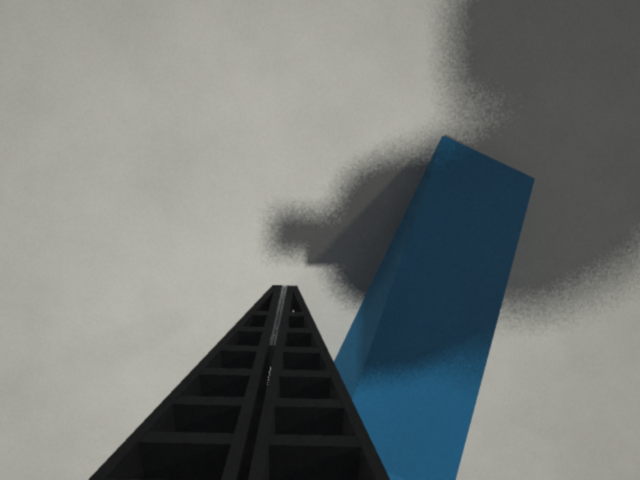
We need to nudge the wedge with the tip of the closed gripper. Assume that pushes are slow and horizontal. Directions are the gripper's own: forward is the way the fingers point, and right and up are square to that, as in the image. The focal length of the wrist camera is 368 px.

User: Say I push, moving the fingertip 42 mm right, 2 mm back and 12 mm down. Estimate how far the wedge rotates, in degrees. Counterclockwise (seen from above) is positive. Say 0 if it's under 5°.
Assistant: 0
